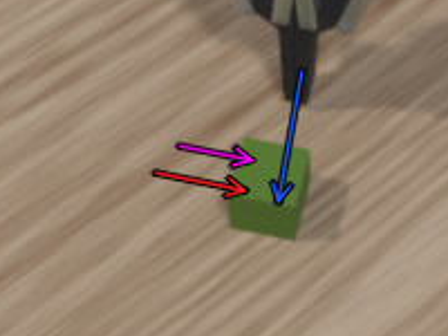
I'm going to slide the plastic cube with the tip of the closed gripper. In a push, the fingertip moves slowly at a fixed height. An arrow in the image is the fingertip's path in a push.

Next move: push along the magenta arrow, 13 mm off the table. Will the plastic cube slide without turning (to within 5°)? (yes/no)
no
